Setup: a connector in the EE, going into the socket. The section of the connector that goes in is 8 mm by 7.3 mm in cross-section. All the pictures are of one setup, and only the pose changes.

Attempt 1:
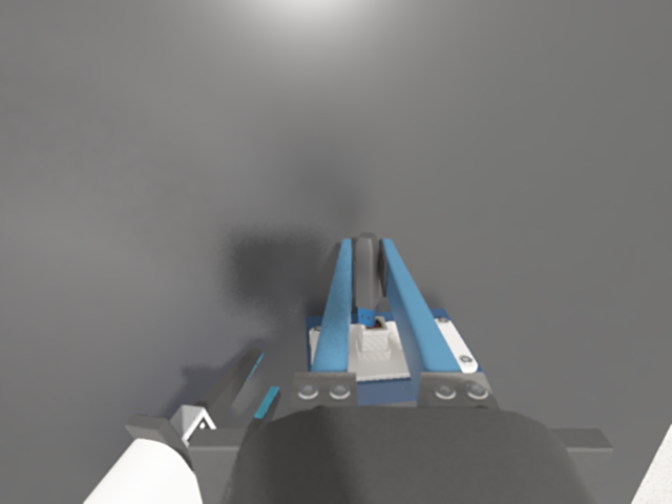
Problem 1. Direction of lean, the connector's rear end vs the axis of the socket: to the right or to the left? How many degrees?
Left, 2 degrees
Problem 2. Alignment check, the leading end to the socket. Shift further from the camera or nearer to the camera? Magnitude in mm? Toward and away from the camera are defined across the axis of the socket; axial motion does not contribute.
Further, 2.3 mm
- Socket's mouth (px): (373, 323)

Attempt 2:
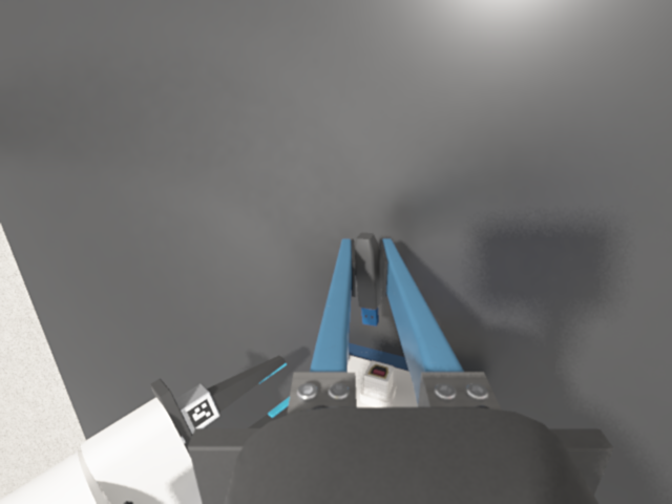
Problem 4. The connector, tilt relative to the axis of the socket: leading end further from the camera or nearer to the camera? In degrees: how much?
Further, 2 degrees
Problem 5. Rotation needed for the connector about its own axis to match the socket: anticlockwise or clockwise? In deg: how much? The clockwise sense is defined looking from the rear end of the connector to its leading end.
Anticlockwise, 1 degree
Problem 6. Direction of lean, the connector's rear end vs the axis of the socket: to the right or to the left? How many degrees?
Left, 5 degrees
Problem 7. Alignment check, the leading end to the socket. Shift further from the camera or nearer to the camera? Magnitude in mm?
Nearer, 6.5 mm
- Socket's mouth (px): (379, 371)

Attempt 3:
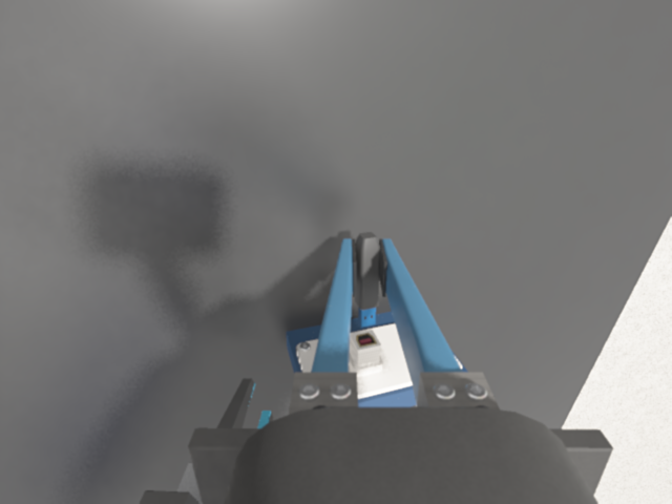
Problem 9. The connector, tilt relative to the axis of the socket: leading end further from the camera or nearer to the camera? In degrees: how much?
Nearer, 5 degrees
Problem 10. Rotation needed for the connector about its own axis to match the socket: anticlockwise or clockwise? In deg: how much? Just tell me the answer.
Clockwise, 2 degrees
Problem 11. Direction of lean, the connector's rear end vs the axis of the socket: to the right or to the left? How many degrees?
Left, 3 degrees
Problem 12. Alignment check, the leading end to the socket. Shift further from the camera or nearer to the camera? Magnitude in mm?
Nearer, 1.6 mm
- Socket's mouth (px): (365, 339)

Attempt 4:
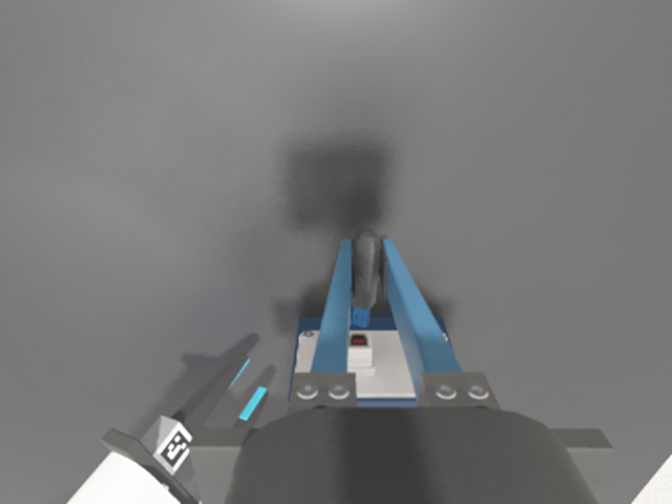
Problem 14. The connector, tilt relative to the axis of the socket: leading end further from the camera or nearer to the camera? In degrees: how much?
Nearer, 10 degrees
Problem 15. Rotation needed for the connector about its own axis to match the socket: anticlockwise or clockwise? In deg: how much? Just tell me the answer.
Anticlockwise, 26 degrees
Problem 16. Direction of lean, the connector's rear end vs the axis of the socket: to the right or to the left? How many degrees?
Right, 3 degrees
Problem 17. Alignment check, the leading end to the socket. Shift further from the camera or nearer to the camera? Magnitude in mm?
Nearer, 5.2 mm
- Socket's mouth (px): (358, 340)

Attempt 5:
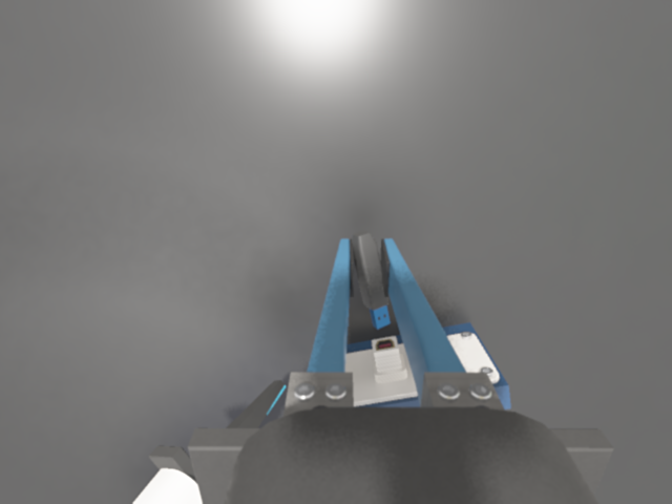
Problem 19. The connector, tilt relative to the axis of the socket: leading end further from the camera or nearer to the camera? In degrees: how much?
0 degrees
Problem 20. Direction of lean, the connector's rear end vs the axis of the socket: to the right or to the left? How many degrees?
0 degrees
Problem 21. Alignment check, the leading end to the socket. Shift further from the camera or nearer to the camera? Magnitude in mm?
Further, 4.5 mm
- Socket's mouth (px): (384, 344)

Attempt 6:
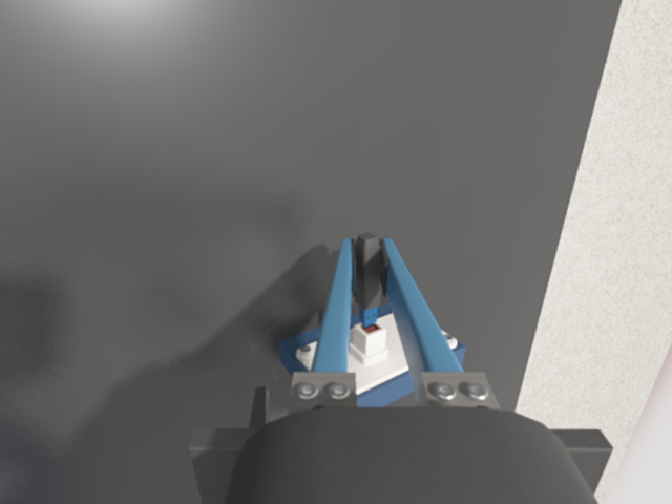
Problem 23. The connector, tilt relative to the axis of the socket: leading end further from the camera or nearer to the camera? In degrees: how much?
Further, 4 degrees
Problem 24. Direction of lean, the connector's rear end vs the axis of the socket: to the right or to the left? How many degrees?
Left, 2 degrees
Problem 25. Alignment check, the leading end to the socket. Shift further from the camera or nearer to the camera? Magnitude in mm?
Further, 3.3 mm
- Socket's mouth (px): (370, 327)

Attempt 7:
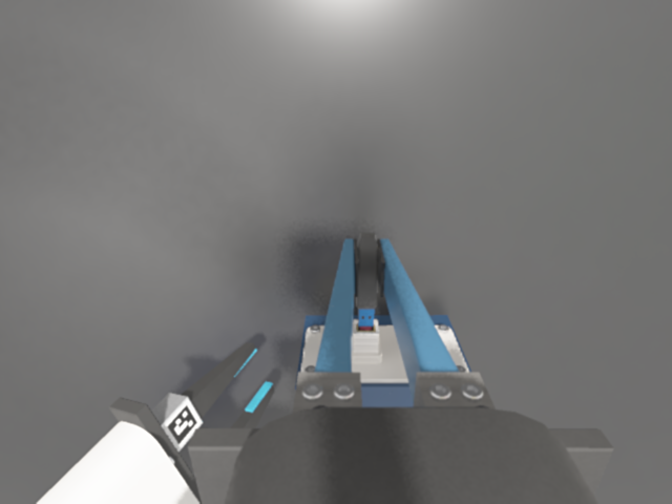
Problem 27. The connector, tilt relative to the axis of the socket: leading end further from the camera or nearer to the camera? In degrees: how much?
0 degrees
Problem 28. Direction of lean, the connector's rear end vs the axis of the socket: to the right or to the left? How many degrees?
0 degrees
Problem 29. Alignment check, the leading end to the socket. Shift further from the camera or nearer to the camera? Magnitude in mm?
0.0 mm
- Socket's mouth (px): (365, 326)

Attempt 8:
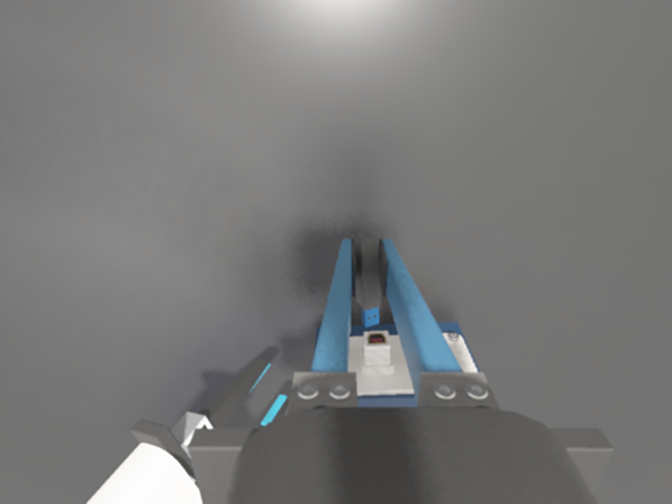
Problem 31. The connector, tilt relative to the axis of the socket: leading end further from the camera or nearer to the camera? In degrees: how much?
0 degrees
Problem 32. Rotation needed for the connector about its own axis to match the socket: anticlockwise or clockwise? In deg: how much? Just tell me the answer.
Clockwise, 22 degrees
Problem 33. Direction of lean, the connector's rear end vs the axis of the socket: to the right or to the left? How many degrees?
Left, 1 degree
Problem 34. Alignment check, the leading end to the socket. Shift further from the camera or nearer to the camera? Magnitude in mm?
Nearer, 0.5 mm
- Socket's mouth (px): (376, 338)
